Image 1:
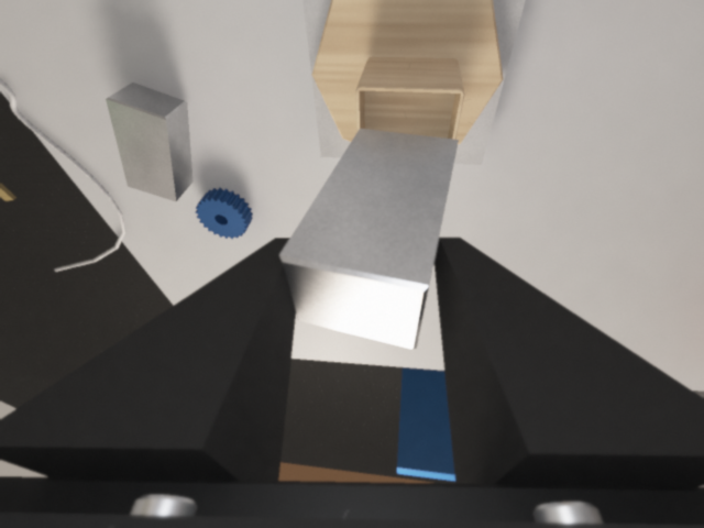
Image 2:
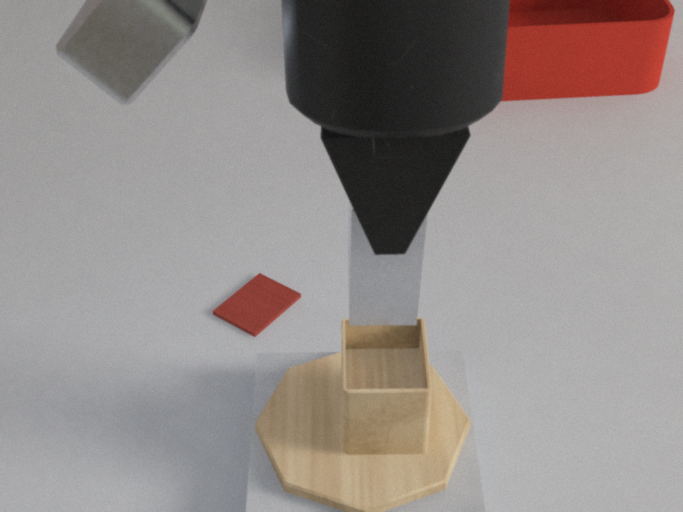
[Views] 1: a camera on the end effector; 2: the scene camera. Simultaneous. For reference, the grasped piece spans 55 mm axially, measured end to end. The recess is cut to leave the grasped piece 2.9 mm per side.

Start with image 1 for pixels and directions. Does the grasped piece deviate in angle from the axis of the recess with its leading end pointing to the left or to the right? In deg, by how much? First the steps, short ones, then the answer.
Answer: Leading end at (405, 166)
50 mm back along its center line: (358, 290)
If it were straight, that would be at (395, 294)
The difference has a component of 37.0 px to the left
At about 4.8 px/mm, that's 37.0 / 4.8 = 7.7 mm
Its back end leans asin(7.7 / 50) = 9° that way, so its leading end points to the right
=> 9 degrees right
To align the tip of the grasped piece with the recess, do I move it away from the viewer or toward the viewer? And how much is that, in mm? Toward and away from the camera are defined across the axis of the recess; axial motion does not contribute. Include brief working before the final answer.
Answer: Image 1: leading end at (405, 166), recess at (406, 131)
Image 2: leading end at (381, 293), recess at (385, 352)
Let g be the gap along the axis, d the offset away from image 1's camera, and s the offset to the right in image 1
s ≈ 0.8 mm
In image 1 it looks 9.9 mm out along the axis: 0.43 g + 0.9 d - 0.01 s = 9.9
In image 2 it looks 19.7 mm out along the axis: 0.71 g + 0.04 d + 0.71 s = 19.7
Solving: g = 27.1 mm, d = -1.9 mm
=> 1.9 mm away
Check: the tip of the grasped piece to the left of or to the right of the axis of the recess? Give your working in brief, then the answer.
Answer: Leading end at (405, 166), recess at (406, 131)
Gap along the axis ≈ 27.1 mm
Pushed straight in, it lands at (408, 126)
Its miss has a component of 2.2 px to the right
Scale that way ≈ 2.77 px/mm
Offset = 2.2 / 2.77 = 0.8 mm
=> right
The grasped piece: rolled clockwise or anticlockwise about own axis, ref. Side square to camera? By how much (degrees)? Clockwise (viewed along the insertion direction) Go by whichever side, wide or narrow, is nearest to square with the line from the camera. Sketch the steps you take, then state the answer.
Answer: Across its leading end, its midline runs from (363, 160) to (449, 172)
Square to the camera, that would run from (364, 151) to (446, 181)
So it's rolled about 14° anticlockwise
=> 14 degrees anticlockwise
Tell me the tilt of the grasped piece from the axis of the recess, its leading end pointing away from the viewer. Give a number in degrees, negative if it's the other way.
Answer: -1
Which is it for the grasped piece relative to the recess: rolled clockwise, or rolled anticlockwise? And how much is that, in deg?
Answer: 0 degrees
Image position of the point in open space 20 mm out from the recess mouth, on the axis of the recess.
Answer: (403, 159)
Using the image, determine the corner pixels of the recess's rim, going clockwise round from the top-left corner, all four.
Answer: (358, 90), (460, 93), (447, 167), (360, 163)
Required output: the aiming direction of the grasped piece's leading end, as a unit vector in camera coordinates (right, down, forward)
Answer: [0.28, -0.71, 0.65]
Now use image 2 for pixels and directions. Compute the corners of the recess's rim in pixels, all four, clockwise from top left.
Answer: (344, 319), (420, 318), (428, 388), (346, 389)
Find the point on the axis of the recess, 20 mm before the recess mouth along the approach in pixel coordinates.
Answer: (386, 310)
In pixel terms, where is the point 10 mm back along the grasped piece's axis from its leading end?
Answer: (382, 273)
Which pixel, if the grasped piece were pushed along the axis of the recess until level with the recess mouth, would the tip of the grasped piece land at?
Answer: (379, 351)
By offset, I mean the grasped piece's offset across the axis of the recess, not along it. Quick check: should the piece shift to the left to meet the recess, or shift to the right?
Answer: It should shift to the right.
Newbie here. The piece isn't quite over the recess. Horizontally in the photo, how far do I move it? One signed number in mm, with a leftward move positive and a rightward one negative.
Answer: -1.8 mm
